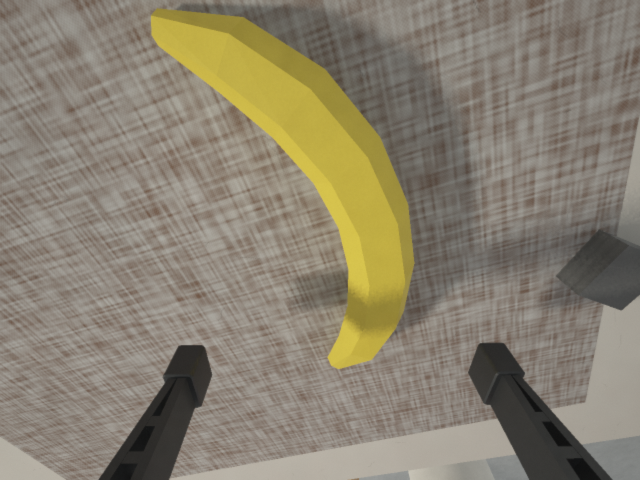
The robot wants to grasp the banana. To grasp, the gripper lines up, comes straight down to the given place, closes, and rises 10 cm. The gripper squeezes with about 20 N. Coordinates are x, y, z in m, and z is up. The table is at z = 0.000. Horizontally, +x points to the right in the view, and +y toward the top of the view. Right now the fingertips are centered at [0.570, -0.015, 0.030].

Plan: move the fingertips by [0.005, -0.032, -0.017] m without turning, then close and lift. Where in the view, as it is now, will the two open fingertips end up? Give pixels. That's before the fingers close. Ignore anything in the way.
[240, 375] and [451, 373]

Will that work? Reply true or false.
false
